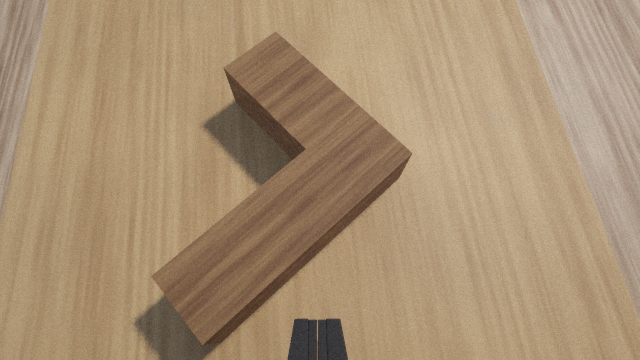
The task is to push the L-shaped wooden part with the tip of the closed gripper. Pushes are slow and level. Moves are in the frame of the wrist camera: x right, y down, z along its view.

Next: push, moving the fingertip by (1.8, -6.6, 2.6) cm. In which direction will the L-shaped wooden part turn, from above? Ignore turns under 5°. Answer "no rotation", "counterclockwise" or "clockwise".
counterclockwise

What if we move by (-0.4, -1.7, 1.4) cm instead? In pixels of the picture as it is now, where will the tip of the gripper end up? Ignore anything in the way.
(307, 282)
